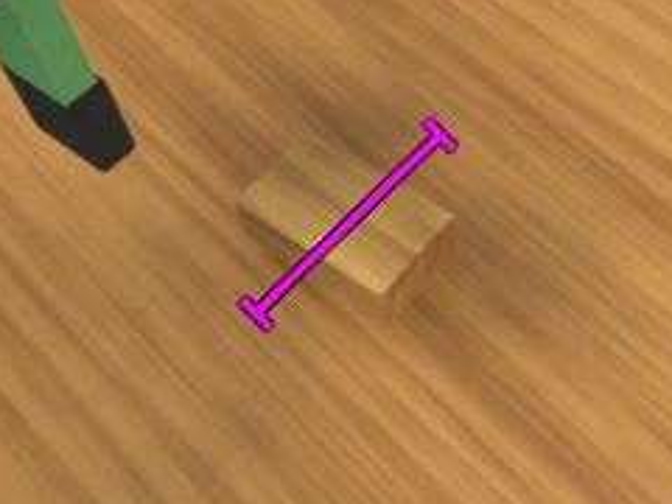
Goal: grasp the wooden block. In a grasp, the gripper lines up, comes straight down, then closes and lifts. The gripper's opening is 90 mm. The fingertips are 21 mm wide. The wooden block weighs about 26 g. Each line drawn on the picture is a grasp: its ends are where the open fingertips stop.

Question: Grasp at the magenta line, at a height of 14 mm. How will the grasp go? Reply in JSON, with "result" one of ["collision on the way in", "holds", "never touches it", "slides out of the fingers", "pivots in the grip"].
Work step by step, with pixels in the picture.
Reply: Open fingertips: (255, 313) and (440, 134)
Way in: clear.
The fingers overlap it by 4 mm from their tips.
Width at the pads: 36 mm
Once gripped, the pads press on it head-on.
Weight: about 26 g
Center of mass: (347, 225), 3 mm horizontally from the middle of where it's gripped
The pads can hold that.
Answer: {"result": "holds"}
